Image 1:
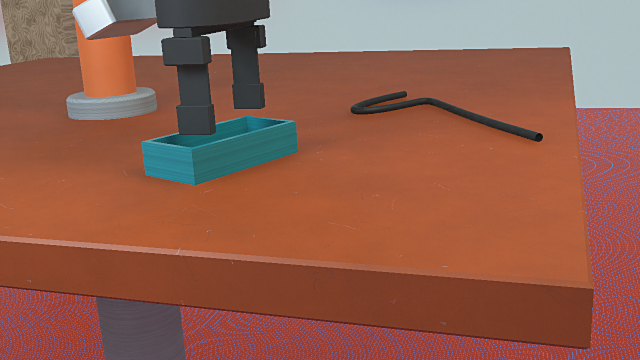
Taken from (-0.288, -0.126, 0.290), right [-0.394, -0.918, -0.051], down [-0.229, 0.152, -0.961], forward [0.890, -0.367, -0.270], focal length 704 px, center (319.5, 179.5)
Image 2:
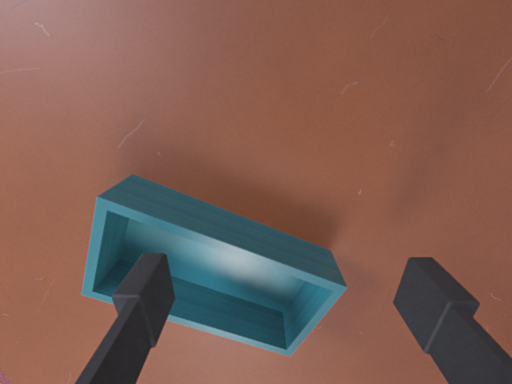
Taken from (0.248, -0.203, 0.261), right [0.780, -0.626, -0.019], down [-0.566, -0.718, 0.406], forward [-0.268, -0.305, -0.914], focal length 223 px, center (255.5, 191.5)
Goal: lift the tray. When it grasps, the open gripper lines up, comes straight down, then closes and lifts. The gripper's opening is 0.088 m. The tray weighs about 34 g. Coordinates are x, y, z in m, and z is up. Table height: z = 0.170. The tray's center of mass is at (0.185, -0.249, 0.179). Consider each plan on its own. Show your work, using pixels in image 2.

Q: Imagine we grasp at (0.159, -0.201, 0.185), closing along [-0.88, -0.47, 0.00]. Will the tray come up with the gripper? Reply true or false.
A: Open fingertips: (80, 304) and (104, 138)
Their height above the table: 0.015 m
Way in: clear.
The fingers overlap it by 0.009 m from their tips.
Width at the pads: 0.050 m
Once gripped, the pads press on it head-on.
Weight: about 34 g
Center of mass: (217, 266), 0.048 m horizontally from the middle of where it's gripped
The pads can hold that.
Answer: true

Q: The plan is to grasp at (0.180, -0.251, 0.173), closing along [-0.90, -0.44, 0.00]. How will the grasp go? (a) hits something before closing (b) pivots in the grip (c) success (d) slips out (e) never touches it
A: Open fingertips: (186, 318) and (248, 194)
Their height above the table: 0.003 m
Way in: clear.
The fingers overlap it by 0.020 m from their tips.
Width at the pads: 0.050 m
Once gripped, the pads press on it head-on.
Weight: about 34 g
Center of mass: (217, 266), 0.001 m horizontally from the middle of where it's gripped
The pads can hold that.
Answer: c

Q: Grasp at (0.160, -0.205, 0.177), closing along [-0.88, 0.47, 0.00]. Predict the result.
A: Open fingertips: (24, 245) and (203, 217)
Their height above the table: 0.007 m
Way in: a finger hits the tray at (221, 249).
Answer: A finger hits the tray on the way in.

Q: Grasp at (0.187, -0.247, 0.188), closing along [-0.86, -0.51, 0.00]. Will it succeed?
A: Open fingertips: (190, 338) and (248, 190)
Their height above the table: 0.018 m
Way in: clear.
The fingers overlap it by 0.005 m from their tips.
Width at the pads: 0.051 m
Once gripped, the pads press on it head-on.
Weight: about 34 g
Center of mass: (217, 266), 0.001 m horizontally from the middle of where it's gripped
The pads can hold that.
Answer: Yes.

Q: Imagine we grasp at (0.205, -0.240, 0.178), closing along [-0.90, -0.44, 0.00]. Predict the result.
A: Open fingertips: (203, 295) and (283, 139)
Their height above the table: 0.008 m
Way in: a finger hits the tray at (171, 316).
Answer: A finger hits the tray on the way in.
